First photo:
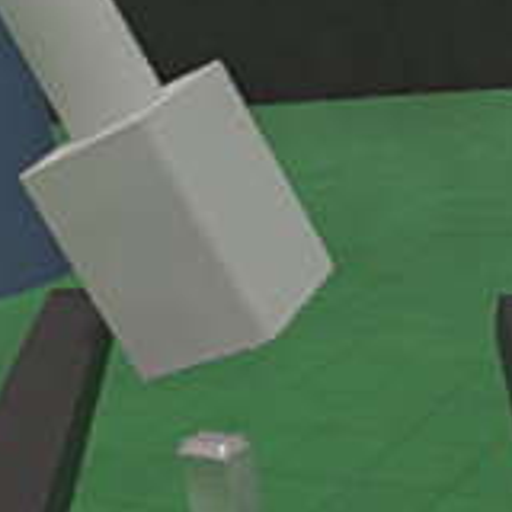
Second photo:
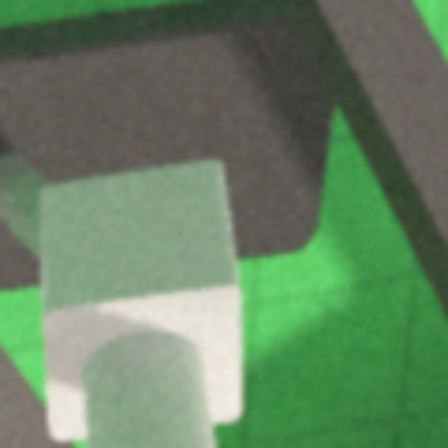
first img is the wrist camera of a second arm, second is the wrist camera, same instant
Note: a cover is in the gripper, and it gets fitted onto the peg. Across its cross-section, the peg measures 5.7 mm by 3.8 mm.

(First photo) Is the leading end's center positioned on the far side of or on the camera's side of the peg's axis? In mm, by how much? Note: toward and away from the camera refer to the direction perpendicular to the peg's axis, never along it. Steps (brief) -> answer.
The first photo: leading end at (239, 325), peg at (211, 437)
The second photo: leading end at (130, 237), peg at (140, 315)
Let g be the gap along the axis, d the offset away from the first photo's camera, and s the offset to the right in the first photo
s ≈ 4.6 mm
In the first photo it looks 10.1 mm out along the axis: 0.93 g + 0.37 d - 0.01 s = 10.1
In the second photo it looks -6.6 mm out along the axis: 0.49 g - 0.87 d - 0.01 s = -6.6
Solving: g = 6.5 mm, d = 11.2 mm
So: 11.2 mm to the far side
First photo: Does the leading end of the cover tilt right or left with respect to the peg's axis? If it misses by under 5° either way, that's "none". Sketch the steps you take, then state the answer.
Leading end at (239, 325)
30 mm back along its center line: (83, 55)
If it were straight, that would be at (182, 19)
The difference has a component of 104.3 px left
At about 10.82 px/mm, that's 104.3 / 10.82 = 9.6 mm
Its back end leans asin(9.6 / 30) = 19° that way, so its leading end points right
So: right
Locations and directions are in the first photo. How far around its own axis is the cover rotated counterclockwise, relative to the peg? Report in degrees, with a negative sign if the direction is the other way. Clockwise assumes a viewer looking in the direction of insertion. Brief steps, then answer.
Across its leading end, its midline runs from (176, 346) to (308, 302)
Matched to the peg, that would run from (182, 339) to (301, 309)
So it's rolled about 8° counterclockwise
So: 8
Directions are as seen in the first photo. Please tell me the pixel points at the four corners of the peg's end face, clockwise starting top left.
(178, 441), (202, 427), (245, 433), (222, 448)
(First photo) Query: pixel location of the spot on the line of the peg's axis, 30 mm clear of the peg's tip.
(146, 112)
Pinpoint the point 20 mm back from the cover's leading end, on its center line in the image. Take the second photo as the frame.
(140, 347)
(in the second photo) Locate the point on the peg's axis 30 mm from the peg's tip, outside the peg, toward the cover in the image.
(249, 423)
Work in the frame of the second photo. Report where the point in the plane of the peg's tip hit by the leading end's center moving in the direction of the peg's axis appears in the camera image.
(109, 218)
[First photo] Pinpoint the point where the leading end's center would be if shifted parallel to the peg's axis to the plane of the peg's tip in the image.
(251, 387)
